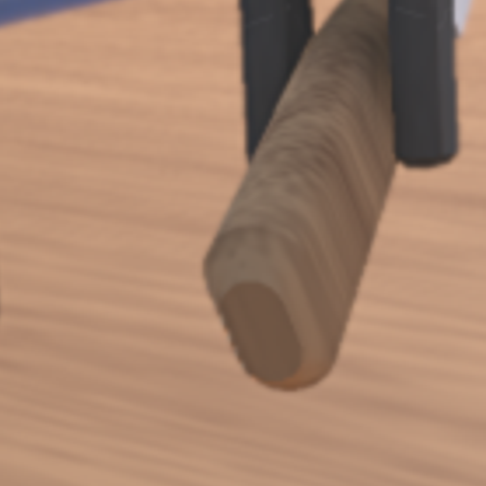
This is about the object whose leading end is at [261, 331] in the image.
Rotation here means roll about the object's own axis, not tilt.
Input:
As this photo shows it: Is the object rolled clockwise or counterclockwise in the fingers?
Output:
Counterclockwise
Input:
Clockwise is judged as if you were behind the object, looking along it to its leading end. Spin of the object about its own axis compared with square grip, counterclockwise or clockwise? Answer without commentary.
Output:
Clockwise
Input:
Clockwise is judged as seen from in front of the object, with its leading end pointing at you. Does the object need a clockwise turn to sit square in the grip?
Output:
Yes
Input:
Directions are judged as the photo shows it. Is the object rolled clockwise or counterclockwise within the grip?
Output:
Counterclockwise
